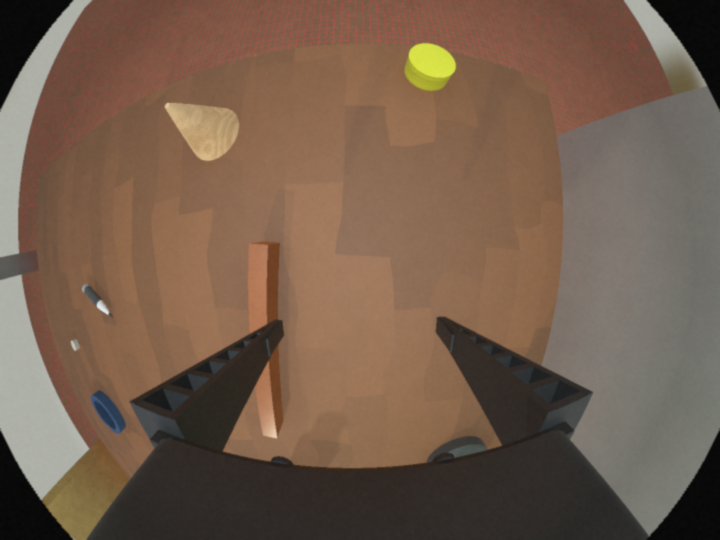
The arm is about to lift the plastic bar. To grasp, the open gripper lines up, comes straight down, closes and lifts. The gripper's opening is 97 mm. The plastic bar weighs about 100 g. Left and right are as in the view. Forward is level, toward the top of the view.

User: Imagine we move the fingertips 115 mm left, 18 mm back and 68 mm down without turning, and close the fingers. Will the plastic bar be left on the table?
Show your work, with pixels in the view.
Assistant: Open fingertips: [202, 311] and [286, 314]
Their height above the table: 8 mm
Way in: clear.
The fingers overlap it by 24 mm from their tips.
Width at the pads: 17 mm
Once gripped, the pads press on it head-on.
Weight: about 100 g
Center of mass: [265, 353], 39 mm horizontally from the middle of where it's gripped
The pads can hold that.
Answer: No.

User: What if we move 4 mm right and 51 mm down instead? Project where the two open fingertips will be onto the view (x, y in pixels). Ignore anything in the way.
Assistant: [305, 303] and [422, 301]

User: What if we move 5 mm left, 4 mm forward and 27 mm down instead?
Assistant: [286, 308] and [418, 305]
